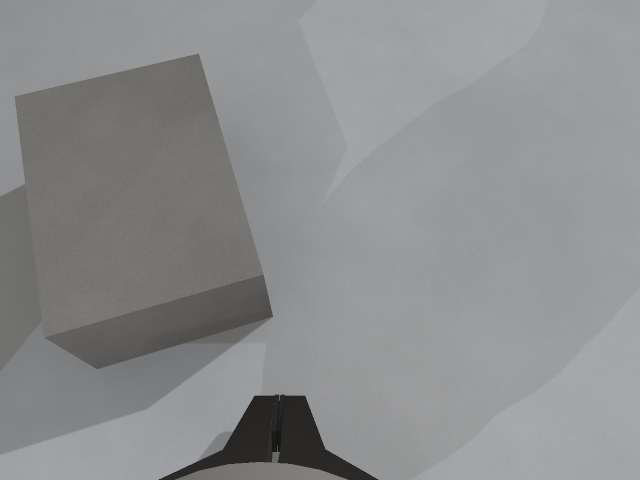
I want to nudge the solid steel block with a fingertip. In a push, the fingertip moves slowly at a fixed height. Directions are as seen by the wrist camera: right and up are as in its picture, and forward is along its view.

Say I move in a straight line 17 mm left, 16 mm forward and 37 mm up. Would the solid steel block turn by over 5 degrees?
Yes.

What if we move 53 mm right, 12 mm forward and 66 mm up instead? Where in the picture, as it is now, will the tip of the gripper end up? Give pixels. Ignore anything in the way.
(450, 184)
